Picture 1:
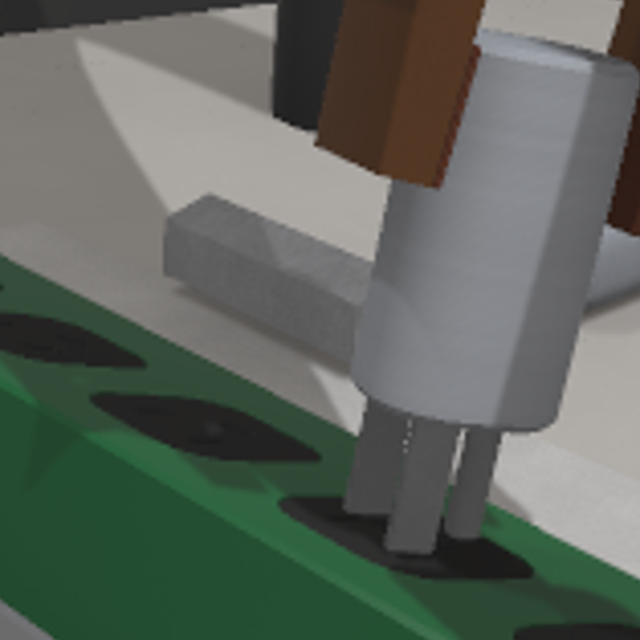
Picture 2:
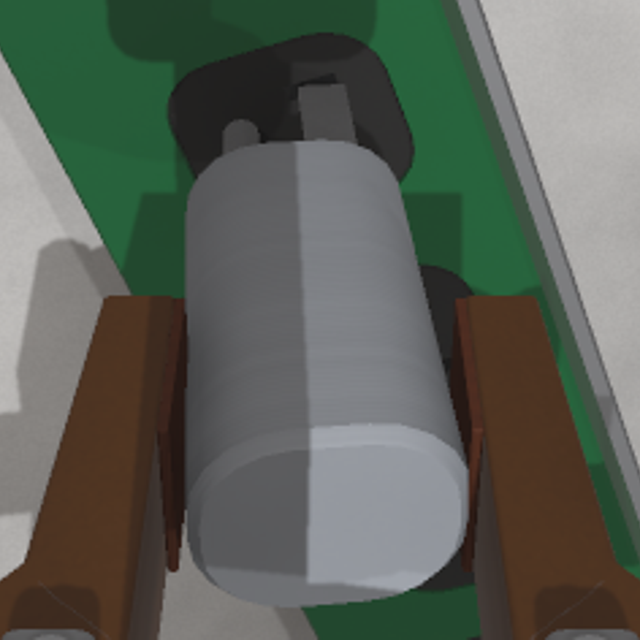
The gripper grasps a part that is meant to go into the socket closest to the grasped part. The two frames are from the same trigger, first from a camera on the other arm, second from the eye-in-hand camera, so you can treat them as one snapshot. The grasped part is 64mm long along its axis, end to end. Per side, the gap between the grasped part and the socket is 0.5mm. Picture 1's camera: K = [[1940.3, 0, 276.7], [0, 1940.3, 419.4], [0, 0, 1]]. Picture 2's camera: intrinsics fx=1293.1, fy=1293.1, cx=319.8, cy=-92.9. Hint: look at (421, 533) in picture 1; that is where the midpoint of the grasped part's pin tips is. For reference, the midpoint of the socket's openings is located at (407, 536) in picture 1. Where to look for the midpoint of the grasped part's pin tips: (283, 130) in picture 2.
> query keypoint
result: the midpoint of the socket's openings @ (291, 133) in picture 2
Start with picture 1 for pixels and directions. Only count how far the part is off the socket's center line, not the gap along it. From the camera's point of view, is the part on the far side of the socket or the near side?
The near side
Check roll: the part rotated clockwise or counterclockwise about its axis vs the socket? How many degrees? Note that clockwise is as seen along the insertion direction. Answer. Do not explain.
clockwise, 19 degrees
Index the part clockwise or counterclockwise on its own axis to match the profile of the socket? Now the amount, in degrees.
counterclockwise, 19 degrees
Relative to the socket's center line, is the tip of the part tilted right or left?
right
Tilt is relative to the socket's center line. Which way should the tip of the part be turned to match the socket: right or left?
Left
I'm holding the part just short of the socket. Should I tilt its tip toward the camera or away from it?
Toward the camera.
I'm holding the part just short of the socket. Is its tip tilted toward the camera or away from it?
Away from the camera.
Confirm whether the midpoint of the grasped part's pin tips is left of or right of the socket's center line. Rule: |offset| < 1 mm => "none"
right
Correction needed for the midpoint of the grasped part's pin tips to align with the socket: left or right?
left
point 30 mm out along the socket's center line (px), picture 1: (472, 318)
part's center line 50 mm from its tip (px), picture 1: (507, 158)
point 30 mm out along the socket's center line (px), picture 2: (286, 287)
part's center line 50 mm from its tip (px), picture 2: (317, 410)
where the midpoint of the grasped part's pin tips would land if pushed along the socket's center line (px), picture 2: (284, 125)
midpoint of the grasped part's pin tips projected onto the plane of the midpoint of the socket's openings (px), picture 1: (418, 541)
